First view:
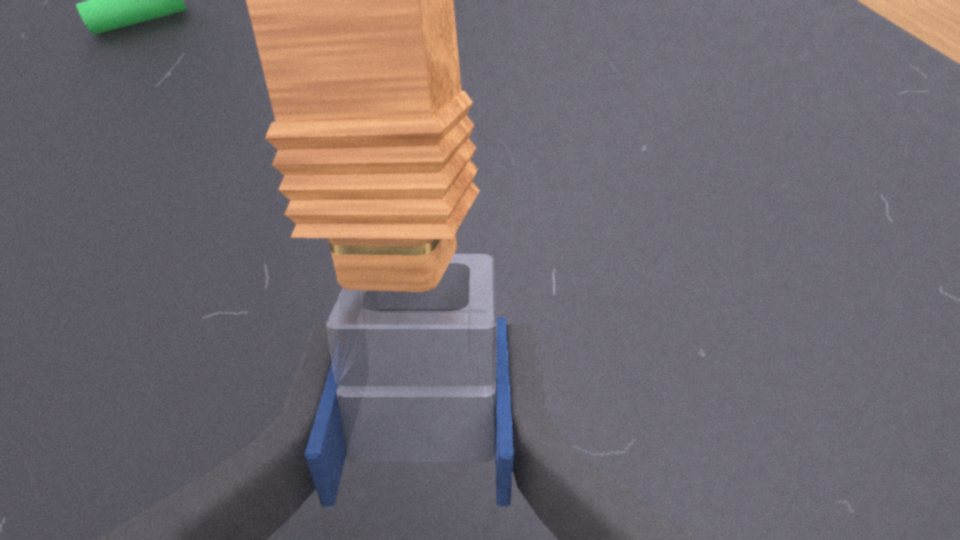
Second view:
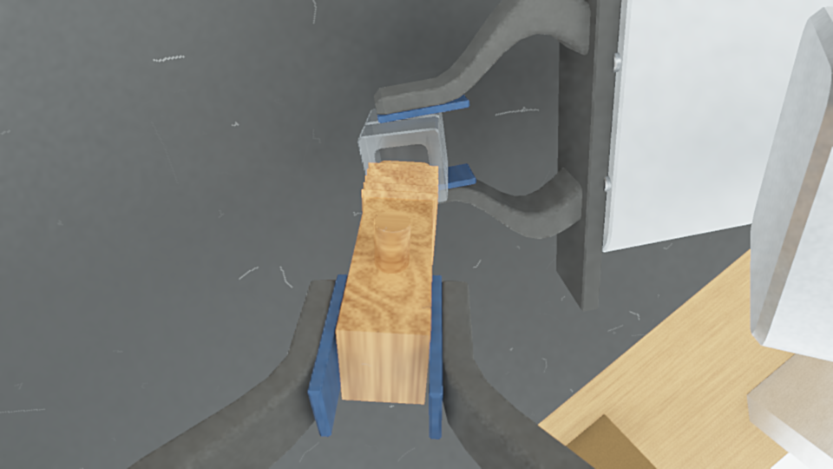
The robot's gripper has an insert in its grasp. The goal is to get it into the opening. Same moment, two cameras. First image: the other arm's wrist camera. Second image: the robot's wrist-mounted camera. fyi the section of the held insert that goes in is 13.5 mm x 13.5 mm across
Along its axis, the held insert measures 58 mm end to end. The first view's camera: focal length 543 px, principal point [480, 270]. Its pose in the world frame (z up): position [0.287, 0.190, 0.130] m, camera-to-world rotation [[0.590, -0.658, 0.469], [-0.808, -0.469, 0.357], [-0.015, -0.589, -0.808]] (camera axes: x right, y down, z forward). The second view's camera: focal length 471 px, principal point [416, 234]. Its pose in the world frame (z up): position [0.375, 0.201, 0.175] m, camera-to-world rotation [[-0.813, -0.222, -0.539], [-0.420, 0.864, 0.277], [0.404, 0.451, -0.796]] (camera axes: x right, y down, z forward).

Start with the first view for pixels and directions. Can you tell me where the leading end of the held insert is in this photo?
[400, 267]
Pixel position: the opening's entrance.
[419, 284]
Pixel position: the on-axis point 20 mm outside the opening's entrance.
[410, 139]
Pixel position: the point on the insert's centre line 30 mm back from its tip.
[362, 25]
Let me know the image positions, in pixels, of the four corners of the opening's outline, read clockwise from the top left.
[377, 263], [470, 263], [468, 310], [358, 310]
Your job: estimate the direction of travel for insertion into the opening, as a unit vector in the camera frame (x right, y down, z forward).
[0.00, 0.89, 0.45]
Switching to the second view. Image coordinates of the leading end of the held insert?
[404, 183]
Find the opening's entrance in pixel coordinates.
[403, 171]
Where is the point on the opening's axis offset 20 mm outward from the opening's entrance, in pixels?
[396, 209]
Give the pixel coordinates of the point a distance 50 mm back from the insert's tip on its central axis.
[387, 331]
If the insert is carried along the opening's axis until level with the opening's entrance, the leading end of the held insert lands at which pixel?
[405, 179]
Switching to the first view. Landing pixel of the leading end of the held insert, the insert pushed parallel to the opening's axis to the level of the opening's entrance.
[402, 284]
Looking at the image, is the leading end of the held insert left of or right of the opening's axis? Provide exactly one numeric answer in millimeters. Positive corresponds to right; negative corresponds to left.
-2.3
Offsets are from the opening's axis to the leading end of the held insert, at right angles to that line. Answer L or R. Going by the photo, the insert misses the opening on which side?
L
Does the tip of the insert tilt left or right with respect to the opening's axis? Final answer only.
right
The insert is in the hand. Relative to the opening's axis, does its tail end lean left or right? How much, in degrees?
left, 4°
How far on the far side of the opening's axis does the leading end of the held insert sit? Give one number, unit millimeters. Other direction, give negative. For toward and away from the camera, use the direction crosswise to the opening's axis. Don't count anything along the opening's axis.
0.4
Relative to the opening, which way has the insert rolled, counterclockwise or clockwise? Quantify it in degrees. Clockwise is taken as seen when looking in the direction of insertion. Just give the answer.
clockwise, 11°
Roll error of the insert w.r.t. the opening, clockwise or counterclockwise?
clockwise
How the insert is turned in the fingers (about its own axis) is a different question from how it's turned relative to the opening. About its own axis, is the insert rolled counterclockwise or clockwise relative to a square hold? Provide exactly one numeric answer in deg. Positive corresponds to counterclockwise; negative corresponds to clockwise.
-4
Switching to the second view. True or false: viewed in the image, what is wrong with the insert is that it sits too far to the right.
True
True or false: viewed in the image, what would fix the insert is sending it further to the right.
False
